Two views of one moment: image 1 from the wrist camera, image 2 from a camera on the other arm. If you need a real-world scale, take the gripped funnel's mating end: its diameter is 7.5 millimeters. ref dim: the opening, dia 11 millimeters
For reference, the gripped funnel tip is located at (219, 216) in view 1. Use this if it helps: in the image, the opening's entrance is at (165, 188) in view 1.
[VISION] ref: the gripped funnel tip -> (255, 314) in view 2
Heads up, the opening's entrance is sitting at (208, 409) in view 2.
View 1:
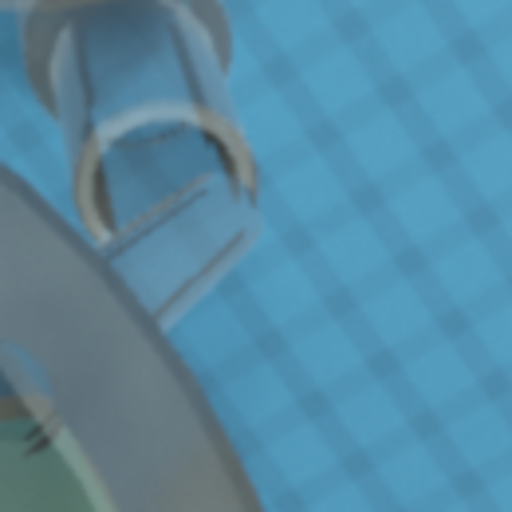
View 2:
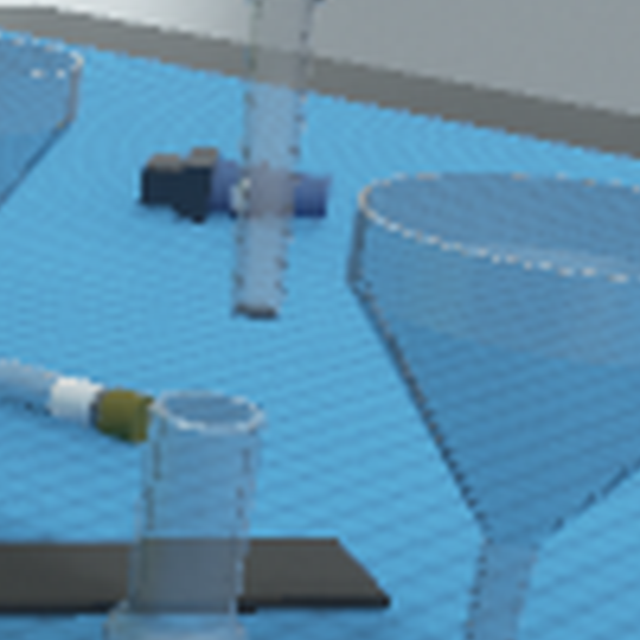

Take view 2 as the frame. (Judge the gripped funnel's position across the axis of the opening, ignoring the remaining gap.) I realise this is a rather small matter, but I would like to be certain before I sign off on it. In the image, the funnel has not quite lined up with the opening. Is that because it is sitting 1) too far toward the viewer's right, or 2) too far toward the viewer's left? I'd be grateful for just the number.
1
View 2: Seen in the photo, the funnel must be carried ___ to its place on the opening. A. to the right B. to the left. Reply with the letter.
B
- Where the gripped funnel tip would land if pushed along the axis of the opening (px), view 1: (197, 148)
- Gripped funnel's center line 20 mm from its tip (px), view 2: (270, 145)
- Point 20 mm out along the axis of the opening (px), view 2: (231, 246)
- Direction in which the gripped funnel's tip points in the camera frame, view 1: [0.49, -0.14, 0.86]
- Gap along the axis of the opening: 12.6 mm
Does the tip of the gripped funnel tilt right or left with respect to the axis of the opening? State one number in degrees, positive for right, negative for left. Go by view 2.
3
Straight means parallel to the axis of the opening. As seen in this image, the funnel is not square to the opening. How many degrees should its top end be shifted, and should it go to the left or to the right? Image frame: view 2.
3 degrees, to the right
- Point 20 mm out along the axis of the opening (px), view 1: (197, 304)
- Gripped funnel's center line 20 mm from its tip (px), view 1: (113, 302)
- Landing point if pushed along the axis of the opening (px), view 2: (239, 415)
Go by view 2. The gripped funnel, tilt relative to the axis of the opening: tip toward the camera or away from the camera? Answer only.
Toward
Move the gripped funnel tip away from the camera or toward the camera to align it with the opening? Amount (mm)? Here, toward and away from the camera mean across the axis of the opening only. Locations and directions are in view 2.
1.1 mm away
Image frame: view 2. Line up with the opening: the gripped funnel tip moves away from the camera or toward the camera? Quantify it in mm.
1.1 mm away
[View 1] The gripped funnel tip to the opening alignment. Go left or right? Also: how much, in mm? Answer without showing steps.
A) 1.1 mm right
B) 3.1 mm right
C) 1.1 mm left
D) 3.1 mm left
D
